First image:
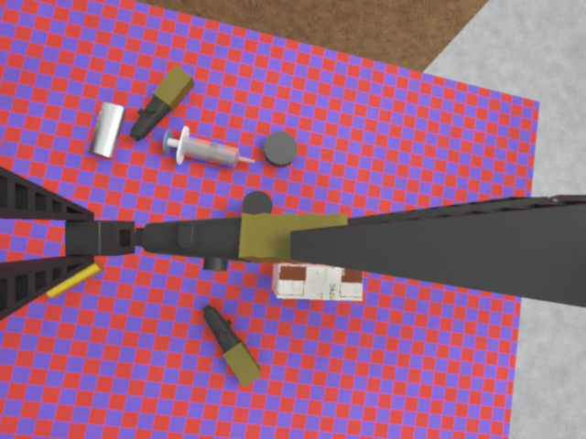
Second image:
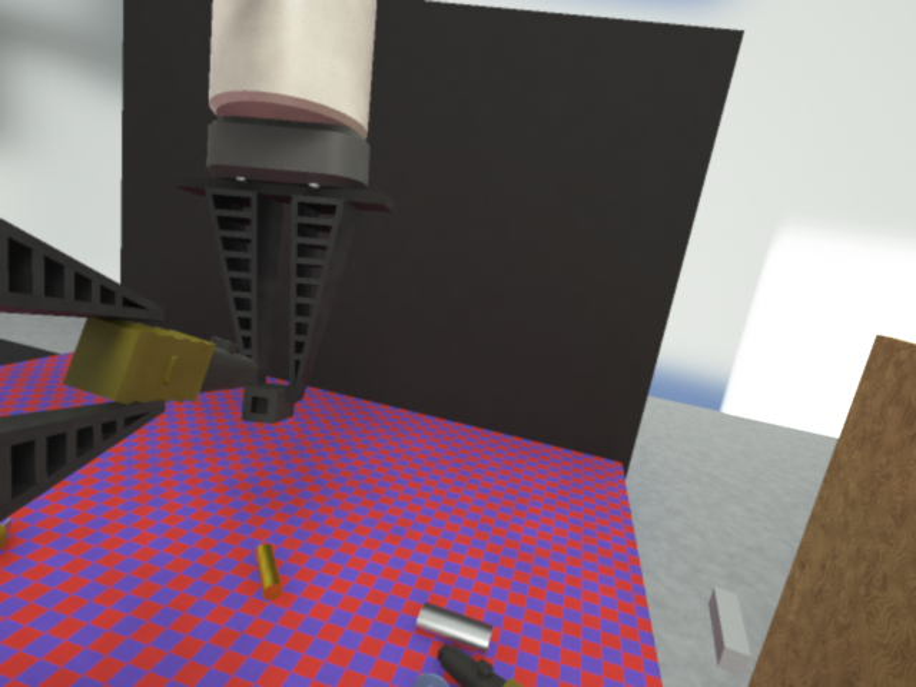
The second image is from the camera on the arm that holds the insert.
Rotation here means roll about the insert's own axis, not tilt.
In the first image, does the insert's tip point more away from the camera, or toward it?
Away
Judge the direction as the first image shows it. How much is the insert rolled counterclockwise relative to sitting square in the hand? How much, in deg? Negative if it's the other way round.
-17
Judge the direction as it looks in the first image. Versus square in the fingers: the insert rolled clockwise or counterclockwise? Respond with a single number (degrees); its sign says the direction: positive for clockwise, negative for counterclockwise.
+17
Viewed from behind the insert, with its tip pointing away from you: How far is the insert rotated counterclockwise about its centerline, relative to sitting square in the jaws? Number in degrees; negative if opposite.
-17
